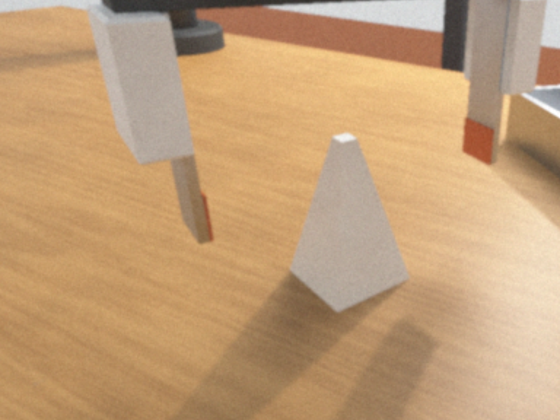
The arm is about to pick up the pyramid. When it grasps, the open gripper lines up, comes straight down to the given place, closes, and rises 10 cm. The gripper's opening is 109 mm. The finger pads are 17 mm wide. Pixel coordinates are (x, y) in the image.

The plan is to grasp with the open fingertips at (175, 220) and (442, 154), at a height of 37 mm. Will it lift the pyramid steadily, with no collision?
Yes.
